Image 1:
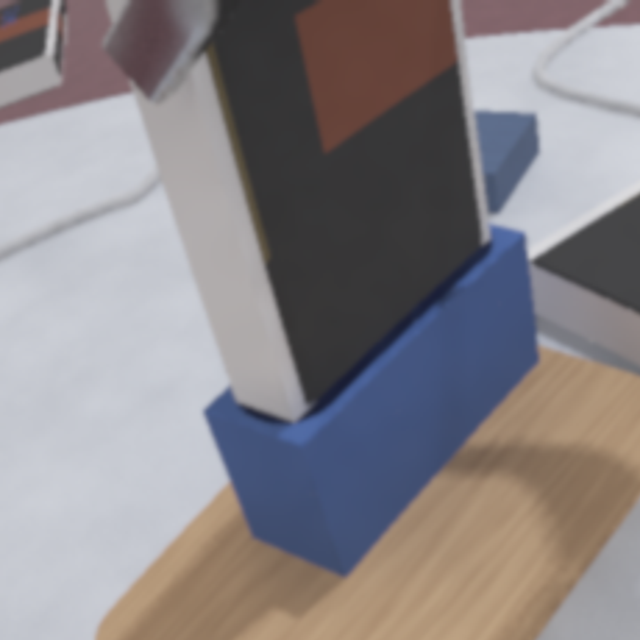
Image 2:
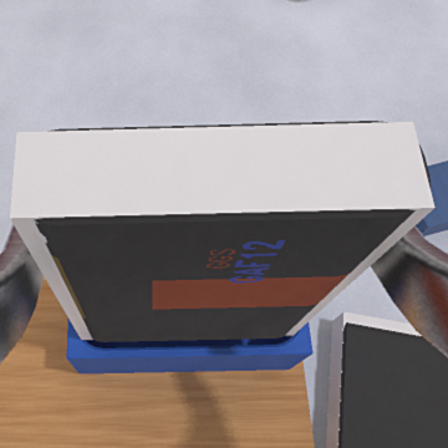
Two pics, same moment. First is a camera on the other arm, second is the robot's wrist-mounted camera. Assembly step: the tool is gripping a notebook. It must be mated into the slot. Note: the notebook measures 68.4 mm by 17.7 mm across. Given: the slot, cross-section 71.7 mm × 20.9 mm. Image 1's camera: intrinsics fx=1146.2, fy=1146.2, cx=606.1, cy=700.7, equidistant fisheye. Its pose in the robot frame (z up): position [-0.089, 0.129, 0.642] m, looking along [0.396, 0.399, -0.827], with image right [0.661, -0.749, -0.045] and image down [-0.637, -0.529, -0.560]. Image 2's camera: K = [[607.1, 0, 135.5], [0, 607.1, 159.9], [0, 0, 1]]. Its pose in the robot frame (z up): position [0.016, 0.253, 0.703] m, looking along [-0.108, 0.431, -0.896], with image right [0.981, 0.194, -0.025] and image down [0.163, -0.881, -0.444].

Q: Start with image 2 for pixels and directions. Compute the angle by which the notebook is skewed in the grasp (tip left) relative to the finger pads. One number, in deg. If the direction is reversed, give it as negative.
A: 0.0
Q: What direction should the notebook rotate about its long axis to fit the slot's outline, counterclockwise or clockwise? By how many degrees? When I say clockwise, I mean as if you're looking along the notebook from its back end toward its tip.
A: 0.0°
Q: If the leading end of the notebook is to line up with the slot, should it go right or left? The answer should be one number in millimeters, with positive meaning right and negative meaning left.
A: 0
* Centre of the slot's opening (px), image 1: (371, 311)
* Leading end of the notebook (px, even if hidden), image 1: (371, 310)
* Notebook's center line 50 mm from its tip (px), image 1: (324, 98)
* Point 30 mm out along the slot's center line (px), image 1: (344, 189)
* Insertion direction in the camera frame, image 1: [0.04, 0.56, 0.83]
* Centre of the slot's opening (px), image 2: (187, 312)
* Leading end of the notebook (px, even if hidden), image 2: (187, 312)
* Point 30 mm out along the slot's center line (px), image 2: (192, 289)
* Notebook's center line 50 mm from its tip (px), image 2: (197, 269)
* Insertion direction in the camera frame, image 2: [0.02, 0.44, 0.90]
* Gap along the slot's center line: 0 mm
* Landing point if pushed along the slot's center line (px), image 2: (187, 312)
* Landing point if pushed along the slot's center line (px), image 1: (371, 311)
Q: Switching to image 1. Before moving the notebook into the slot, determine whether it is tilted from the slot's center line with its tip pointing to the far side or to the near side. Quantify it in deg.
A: 0.0°
